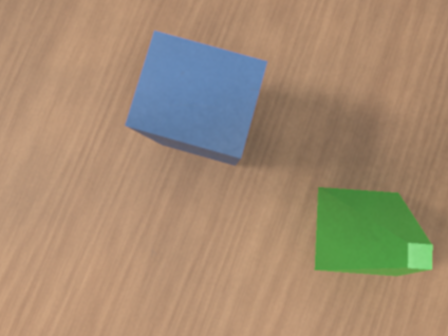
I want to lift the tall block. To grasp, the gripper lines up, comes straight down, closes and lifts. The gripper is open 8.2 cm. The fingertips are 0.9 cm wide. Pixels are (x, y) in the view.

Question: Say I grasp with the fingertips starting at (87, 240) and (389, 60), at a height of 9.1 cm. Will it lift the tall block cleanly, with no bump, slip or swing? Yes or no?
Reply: No
